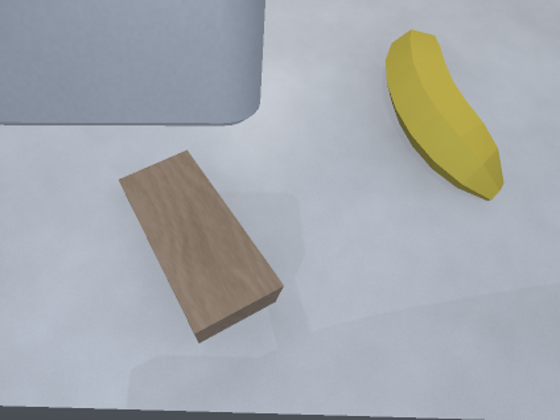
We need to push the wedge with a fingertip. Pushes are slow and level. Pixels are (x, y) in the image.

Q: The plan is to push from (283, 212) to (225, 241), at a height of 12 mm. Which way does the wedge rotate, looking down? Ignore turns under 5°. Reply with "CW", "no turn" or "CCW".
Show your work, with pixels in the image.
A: In the image, it goes mostly left.
The center of mass is at (203, 253).
The push's line passes through the center of mass.
Pushing left, through the center of mass, slides it with almost no turn.
Answer: no turn
